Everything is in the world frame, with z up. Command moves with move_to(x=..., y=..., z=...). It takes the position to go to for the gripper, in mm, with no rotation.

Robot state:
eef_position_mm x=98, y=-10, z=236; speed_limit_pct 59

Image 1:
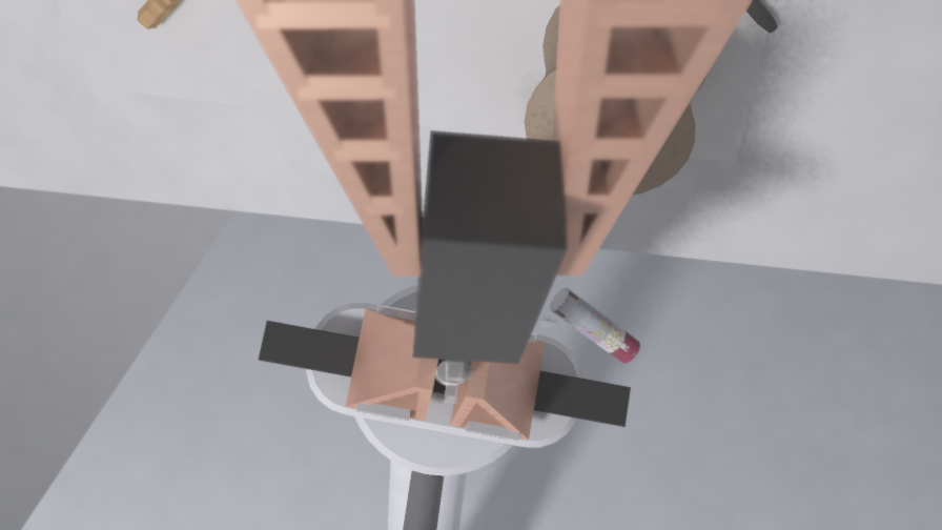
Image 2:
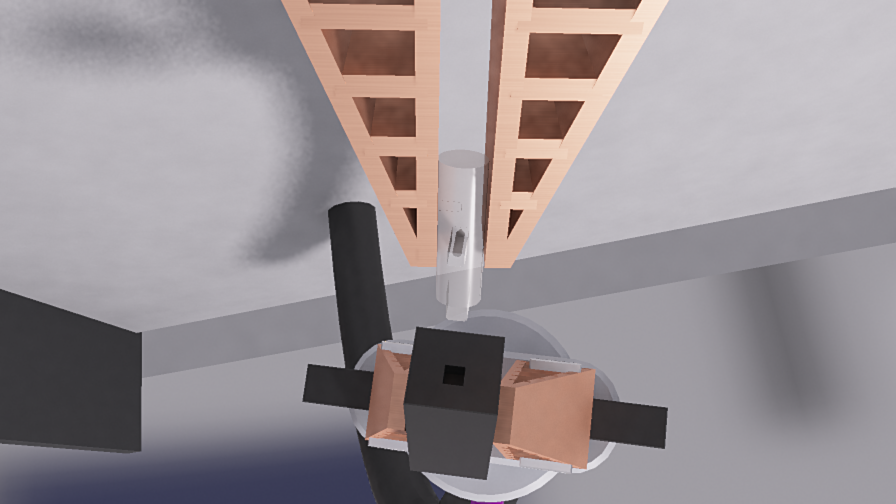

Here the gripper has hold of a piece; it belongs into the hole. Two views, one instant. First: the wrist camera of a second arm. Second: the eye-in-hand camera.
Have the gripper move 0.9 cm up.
move_to(x=98, y=-10, z=245)
